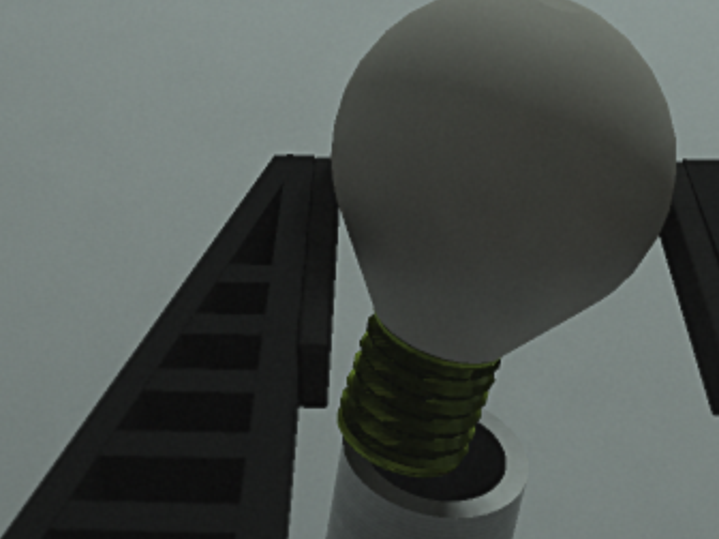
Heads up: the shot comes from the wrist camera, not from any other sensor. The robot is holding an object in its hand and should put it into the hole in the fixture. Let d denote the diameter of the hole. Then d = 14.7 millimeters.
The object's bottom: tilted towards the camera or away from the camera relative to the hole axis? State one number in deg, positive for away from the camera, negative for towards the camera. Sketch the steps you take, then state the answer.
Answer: If it were straight, the object would be seen about 51° from end-on
It's seen about 58° from end-on
Its top leans 58 - 51 = 7° away from the camera, so its bottom points towards the camera
Final answer: -7
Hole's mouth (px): (435, 451)
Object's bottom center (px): (399, 436)
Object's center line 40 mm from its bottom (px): (527, 85)
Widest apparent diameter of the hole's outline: 145 px
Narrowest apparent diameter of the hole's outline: 93 px
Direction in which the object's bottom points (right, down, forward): [-0.28, 0.90, 0.34]
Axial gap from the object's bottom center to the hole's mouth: 1.3 mm
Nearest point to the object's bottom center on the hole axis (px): (437, 441)
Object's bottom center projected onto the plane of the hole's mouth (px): (397, 446)
